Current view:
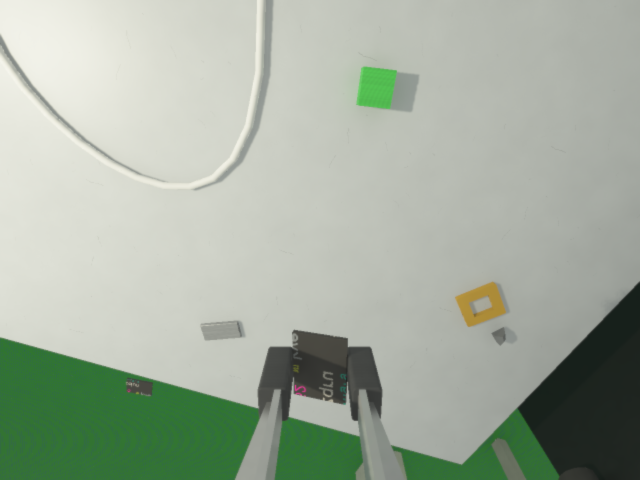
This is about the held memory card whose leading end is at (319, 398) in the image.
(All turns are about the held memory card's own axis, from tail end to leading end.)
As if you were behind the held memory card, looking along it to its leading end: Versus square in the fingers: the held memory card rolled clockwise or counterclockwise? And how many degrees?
16° clockwise
